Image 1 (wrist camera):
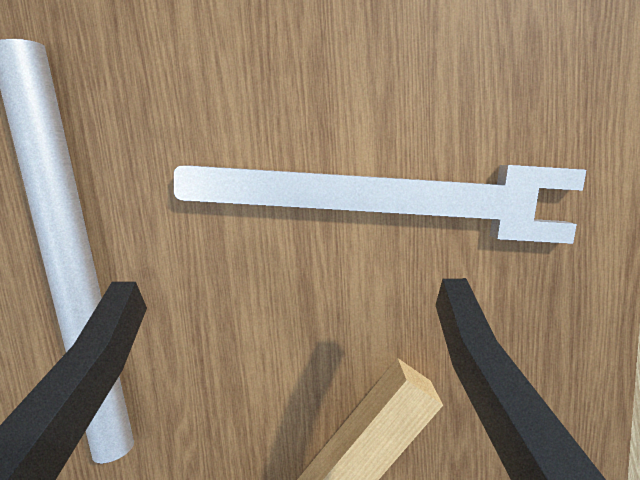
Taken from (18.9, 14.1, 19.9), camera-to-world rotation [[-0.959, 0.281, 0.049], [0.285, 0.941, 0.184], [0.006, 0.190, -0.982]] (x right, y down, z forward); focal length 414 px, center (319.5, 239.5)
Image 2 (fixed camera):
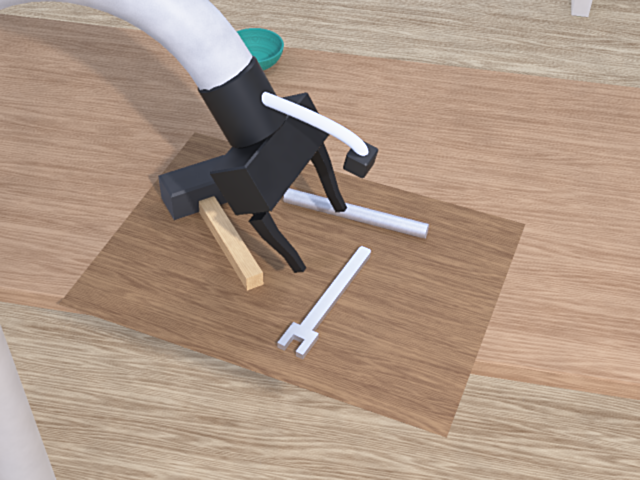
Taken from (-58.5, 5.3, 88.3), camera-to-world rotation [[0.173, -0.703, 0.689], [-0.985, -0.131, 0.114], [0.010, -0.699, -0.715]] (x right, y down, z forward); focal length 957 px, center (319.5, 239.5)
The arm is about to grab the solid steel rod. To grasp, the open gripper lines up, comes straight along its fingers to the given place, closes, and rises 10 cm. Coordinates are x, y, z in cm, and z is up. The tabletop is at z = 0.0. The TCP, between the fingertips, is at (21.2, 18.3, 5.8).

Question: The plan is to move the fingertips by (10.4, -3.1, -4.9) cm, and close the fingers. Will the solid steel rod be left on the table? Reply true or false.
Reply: false

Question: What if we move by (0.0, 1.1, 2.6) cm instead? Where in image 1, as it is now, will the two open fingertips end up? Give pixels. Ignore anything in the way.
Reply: (118, 359) and (473, 355)

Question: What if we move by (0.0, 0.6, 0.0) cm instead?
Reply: (148, 310) and (442, 307)
